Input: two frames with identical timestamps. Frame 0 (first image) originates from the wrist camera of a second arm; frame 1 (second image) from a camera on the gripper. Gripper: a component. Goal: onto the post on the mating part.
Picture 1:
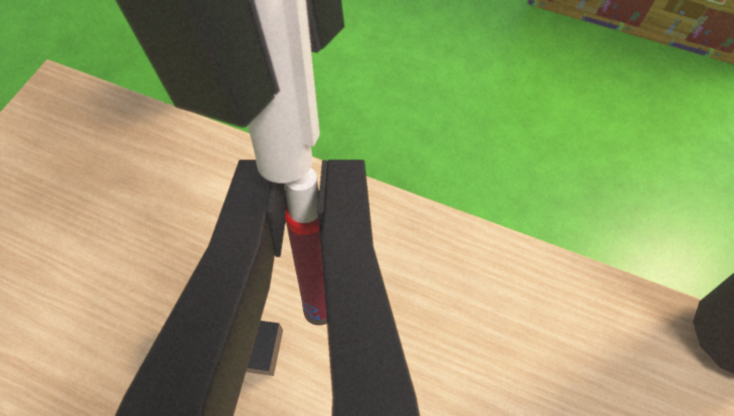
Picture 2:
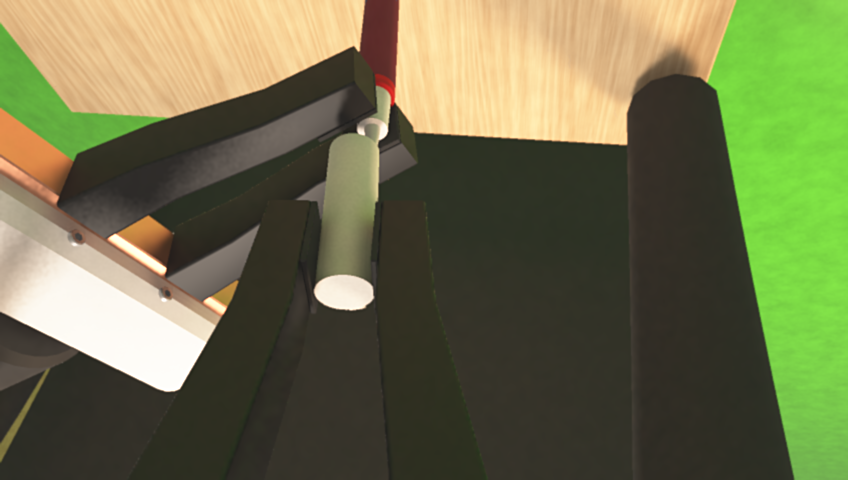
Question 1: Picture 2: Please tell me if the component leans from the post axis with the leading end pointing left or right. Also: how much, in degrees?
1 deg left

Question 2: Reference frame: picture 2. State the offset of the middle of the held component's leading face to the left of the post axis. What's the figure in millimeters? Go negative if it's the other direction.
4.2

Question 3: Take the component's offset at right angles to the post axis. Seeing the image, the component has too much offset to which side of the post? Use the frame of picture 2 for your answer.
The left

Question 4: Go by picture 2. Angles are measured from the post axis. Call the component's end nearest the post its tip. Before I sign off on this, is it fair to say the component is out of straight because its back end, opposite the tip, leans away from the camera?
No

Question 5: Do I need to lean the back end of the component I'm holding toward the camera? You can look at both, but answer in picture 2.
No.
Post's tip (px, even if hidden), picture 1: (296, 154)
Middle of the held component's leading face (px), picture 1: (285, 163)
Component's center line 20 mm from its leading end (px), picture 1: (272, 95)
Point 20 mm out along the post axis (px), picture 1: (287, 88)
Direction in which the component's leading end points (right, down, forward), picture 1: [0.01, 0.64, 0.77]
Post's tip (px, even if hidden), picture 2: (370, 152)
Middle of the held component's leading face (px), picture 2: (354, 151)
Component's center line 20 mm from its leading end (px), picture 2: (350, 207)
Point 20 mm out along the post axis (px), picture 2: (366, 209)
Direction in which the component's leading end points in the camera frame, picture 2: [-0.02, -0.77, 0.64]
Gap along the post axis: 0.4 mm
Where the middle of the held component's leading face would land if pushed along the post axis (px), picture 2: (354, 150)
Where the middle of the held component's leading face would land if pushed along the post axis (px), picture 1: (285, 164)
